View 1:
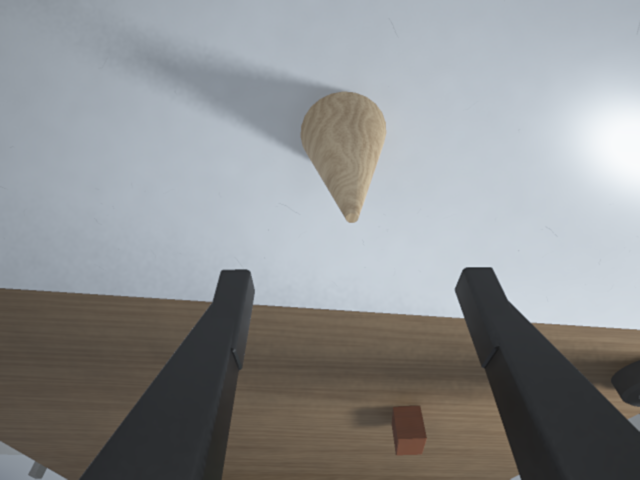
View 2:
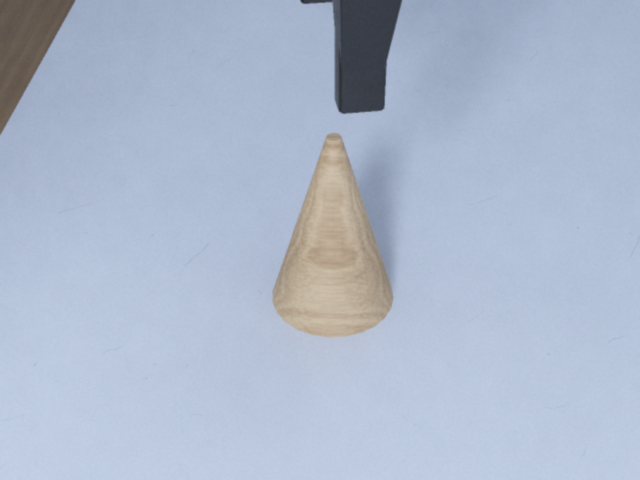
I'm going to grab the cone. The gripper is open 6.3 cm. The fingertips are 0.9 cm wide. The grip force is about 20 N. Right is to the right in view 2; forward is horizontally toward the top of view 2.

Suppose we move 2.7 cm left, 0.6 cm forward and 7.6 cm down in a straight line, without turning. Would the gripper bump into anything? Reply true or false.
false
